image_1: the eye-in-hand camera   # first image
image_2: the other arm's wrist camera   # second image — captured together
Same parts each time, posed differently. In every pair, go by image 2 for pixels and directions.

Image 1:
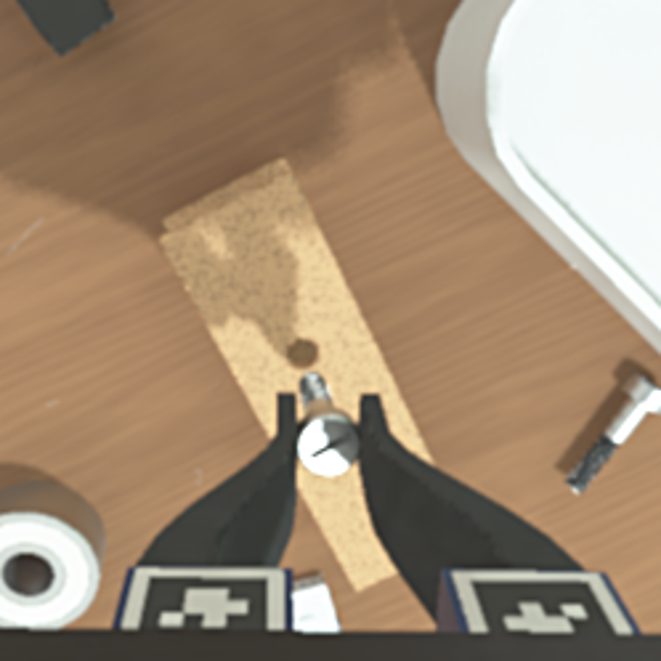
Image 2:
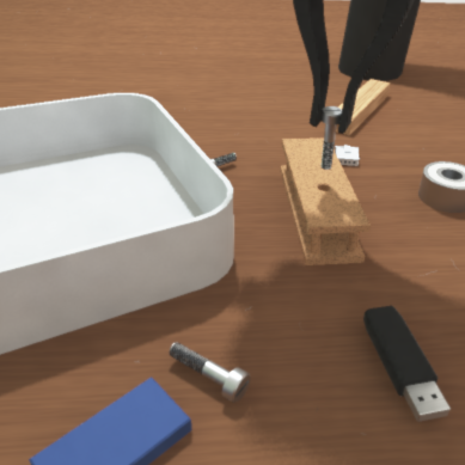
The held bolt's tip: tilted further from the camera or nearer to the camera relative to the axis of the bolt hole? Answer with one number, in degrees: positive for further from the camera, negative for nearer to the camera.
2

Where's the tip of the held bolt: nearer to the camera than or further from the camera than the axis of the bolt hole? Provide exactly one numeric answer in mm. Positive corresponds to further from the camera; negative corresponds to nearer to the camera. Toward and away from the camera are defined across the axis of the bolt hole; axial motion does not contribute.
3

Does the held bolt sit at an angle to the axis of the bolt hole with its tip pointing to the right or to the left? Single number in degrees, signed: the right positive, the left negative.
0
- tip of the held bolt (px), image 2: (326, 167)
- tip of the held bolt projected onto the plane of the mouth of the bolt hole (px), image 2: (324, 184)
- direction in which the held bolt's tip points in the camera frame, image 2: [-0.05, 0.82, 0.57]
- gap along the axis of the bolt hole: 11 mm

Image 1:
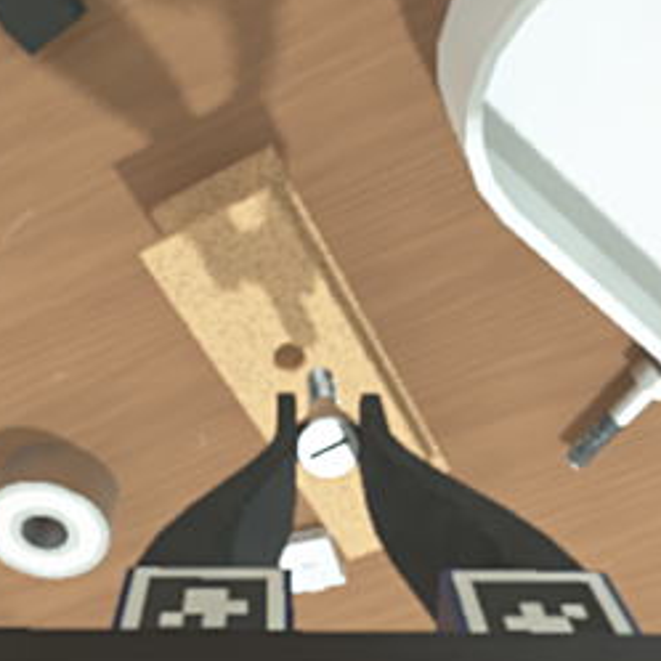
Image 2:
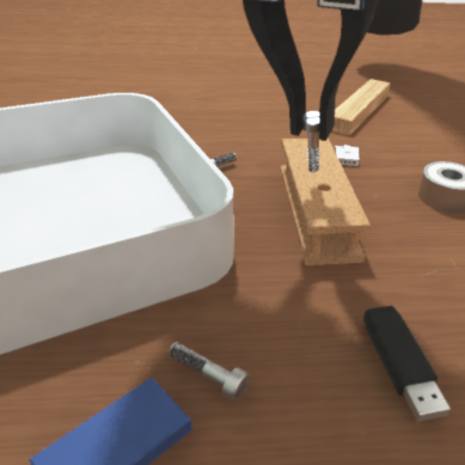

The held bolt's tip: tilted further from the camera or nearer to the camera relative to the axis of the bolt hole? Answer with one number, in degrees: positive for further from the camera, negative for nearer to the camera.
12

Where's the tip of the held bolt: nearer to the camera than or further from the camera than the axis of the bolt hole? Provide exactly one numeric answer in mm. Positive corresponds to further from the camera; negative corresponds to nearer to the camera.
1

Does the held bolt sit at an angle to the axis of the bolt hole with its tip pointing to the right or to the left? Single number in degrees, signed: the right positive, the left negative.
4
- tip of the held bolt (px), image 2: (313, 169)
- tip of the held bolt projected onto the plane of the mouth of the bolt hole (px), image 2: (312, 185)
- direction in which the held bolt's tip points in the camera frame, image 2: [0.05, 0.72, 0.69]
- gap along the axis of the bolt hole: 10 mm
